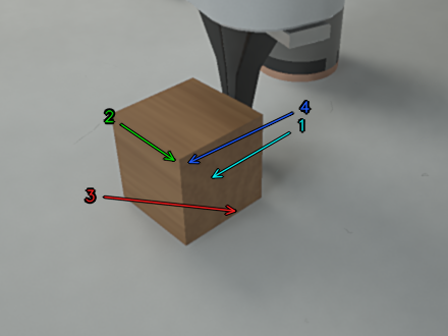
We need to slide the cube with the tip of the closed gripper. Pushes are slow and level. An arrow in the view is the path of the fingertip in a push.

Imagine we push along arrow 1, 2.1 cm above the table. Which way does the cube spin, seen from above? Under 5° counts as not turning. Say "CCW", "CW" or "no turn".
CW
